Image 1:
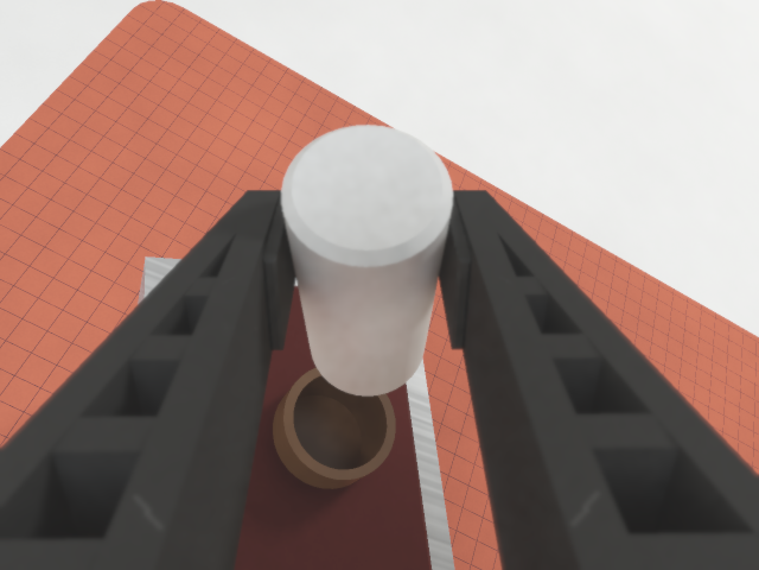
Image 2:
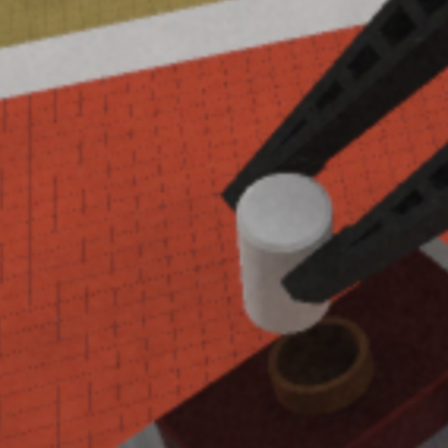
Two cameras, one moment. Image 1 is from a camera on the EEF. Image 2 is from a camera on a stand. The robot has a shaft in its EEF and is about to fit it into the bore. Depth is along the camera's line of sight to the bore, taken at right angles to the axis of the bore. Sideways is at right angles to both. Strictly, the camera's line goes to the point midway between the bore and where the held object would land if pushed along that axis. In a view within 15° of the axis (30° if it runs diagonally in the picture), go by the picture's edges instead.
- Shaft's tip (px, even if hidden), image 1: x=367, y=343
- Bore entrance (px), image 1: x=341, y=419
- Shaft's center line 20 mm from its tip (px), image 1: x=367, y=289
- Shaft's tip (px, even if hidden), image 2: x=288, y=298
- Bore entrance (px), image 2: x=318, y=353
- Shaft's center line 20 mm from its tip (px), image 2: x=286, y=260
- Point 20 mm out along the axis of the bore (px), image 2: x=302, y=301
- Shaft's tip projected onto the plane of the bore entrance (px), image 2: x=311, y=375
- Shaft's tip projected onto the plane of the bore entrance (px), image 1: x=317, y=396
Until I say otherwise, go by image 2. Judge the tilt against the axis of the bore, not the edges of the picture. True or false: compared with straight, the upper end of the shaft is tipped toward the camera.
True
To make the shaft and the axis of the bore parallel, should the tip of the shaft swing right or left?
Right
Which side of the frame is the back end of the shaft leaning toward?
Right
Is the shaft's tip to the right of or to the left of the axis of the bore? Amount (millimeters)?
Left, 2.9 mm
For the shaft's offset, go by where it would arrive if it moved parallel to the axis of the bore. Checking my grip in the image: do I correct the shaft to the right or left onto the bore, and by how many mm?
Right, 2.9 mm
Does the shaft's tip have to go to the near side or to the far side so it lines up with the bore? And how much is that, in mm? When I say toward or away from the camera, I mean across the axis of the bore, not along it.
Far side, 6.1 mm
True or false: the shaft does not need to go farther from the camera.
False
